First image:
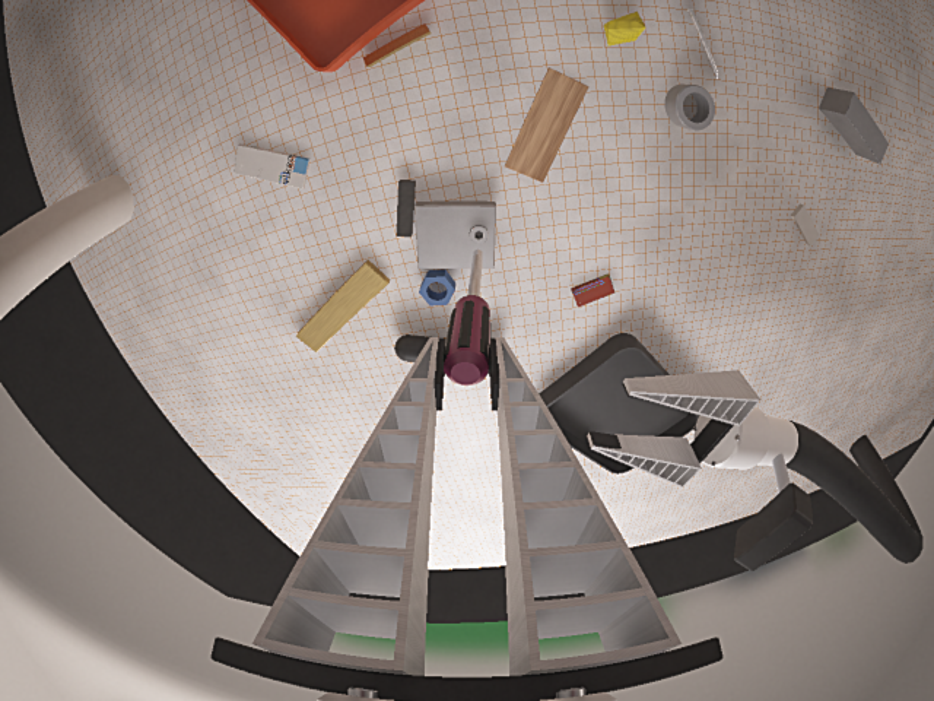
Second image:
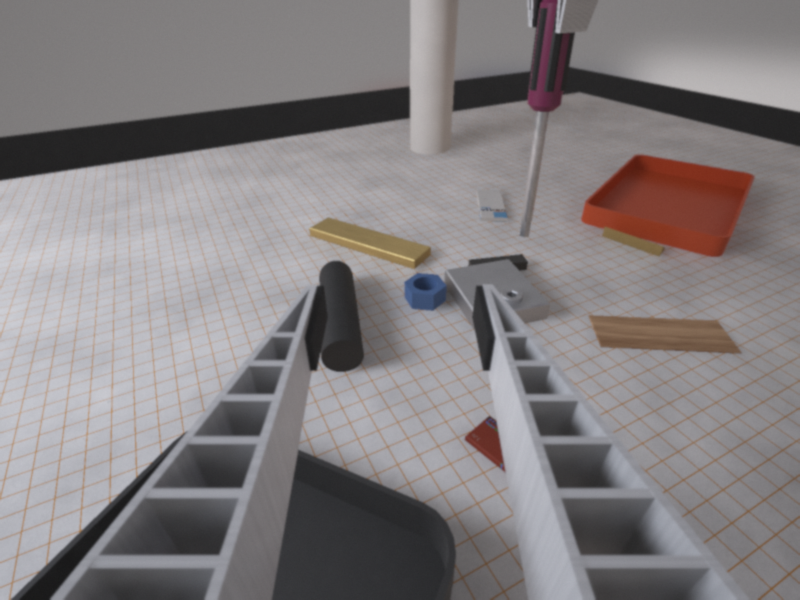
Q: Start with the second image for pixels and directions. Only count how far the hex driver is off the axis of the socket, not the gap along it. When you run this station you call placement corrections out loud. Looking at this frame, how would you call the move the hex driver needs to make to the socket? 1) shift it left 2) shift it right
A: 1
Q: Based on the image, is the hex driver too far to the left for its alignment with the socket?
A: No
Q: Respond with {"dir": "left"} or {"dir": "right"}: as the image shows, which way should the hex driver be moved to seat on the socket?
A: {"dir": "left"}
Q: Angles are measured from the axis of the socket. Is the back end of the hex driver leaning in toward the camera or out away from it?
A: away
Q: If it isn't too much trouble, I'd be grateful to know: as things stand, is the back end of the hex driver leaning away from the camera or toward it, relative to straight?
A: Away
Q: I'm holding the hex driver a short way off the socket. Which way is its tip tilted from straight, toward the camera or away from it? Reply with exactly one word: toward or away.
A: toward
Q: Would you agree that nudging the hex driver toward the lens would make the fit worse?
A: No
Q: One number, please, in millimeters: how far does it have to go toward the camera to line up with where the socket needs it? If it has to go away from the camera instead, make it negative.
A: +2.4 mm
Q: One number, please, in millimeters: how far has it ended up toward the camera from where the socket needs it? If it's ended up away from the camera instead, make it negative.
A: -2.4 mm
